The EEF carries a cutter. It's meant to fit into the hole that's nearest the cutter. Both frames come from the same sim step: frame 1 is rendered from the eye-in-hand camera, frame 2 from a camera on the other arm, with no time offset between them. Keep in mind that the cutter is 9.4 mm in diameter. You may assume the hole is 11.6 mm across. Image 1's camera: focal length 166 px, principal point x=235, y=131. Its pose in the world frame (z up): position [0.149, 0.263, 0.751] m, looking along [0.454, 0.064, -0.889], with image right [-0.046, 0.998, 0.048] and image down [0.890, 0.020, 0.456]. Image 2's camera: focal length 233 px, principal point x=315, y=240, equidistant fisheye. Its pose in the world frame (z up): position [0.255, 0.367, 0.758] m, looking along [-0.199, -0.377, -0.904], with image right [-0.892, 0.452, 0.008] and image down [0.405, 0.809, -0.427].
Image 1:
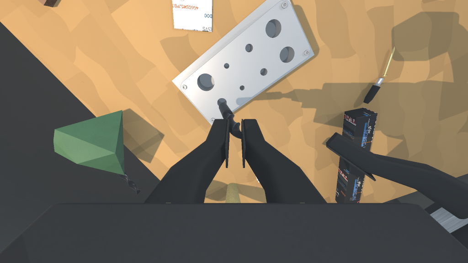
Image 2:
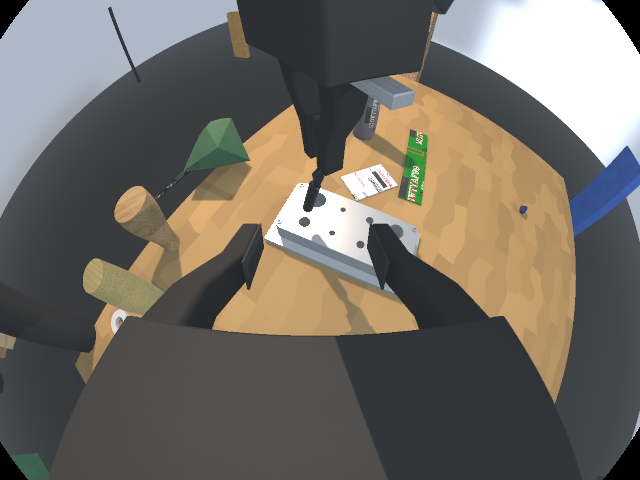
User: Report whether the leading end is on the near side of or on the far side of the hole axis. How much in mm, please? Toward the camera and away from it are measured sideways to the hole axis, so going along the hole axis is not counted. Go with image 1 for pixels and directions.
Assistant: Near side, 3.2 mm
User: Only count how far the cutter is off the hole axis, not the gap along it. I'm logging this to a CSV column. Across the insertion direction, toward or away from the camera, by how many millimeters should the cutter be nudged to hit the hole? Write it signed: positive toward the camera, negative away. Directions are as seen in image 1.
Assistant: -3.2
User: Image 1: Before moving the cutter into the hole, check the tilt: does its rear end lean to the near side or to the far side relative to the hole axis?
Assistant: Near side
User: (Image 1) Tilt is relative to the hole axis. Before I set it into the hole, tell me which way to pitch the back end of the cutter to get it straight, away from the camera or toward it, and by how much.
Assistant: Away from the camera by 8°
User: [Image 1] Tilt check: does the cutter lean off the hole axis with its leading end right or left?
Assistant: Left
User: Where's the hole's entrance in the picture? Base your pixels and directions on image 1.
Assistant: x=222, y=102
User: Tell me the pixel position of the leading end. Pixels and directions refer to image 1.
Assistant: x=223, y=106
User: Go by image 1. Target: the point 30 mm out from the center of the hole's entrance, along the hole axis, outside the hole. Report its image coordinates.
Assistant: x=221, y=111
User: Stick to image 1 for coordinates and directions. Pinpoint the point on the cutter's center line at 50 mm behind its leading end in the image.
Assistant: x=230, y=119
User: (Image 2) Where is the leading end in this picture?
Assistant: x=307, y=208
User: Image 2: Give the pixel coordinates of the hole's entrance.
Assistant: x=304, y=221
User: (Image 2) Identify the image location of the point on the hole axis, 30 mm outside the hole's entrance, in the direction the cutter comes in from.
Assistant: x=303, y=205
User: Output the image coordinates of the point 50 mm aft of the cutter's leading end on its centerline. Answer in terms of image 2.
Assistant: x=318, y=174
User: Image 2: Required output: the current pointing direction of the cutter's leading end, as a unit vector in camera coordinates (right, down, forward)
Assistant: [-0.18, 0.37, 0.91]
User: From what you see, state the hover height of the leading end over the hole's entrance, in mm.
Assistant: 24.9 mm
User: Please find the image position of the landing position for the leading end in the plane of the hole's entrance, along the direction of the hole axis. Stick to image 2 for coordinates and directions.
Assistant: x=308, y=221
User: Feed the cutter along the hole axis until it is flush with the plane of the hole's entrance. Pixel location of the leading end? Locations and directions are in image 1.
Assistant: x=223, y=100
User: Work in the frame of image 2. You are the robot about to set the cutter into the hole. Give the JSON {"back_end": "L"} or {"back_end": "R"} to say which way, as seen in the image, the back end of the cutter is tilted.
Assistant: {"back_end": "R"}
